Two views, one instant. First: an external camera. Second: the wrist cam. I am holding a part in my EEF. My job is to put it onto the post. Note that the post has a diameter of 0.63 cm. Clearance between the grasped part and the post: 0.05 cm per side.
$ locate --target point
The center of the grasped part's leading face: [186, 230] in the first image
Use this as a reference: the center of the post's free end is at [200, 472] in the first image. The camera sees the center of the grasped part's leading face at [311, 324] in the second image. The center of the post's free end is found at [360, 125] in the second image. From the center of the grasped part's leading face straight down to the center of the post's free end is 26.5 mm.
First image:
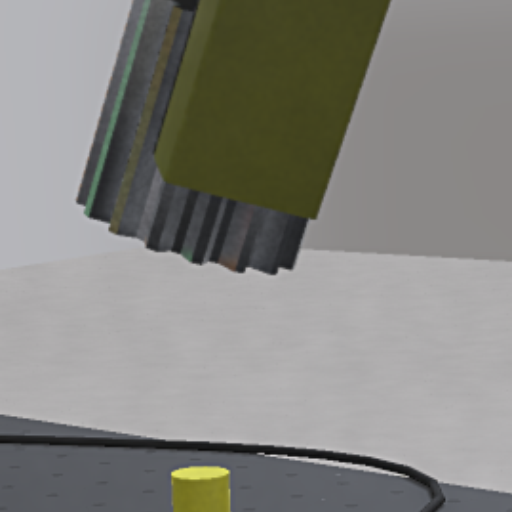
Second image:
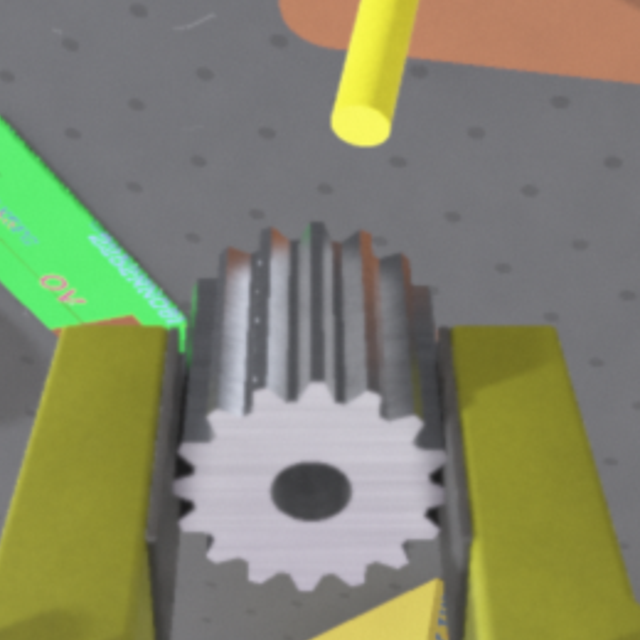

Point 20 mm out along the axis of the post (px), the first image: [192, 290]
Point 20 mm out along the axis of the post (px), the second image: [326, 271]
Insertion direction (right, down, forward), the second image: [0.19, -0.79, 0.58]
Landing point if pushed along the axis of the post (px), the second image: [358, 127]
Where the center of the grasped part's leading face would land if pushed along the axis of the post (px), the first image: [197, 472]
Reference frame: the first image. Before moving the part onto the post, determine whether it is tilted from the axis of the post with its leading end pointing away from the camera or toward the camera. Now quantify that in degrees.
Away, 9 deg
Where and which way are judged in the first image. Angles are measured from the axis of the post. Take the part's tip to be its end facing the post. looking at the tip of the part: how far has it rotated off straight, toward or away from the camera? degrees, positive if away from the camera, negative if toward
+9°
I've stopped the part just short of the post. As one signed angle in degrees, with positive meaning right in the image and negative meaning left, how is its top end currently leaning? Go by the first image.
19°
